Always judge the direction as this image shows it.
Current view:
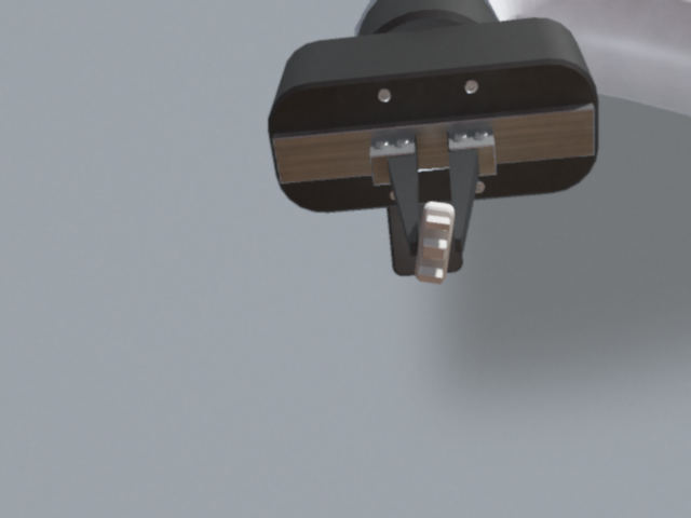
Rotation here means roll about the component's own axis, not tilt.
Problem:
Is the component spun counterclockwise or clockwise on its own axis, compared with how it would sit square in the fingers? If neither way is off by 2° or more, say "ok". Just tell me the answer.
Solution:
Clockwise
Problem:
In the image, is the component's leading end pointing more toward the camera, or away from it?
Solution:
Toward
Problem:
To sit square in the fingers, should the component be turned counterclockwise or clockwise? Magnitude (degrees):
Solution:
13° counterclockwise
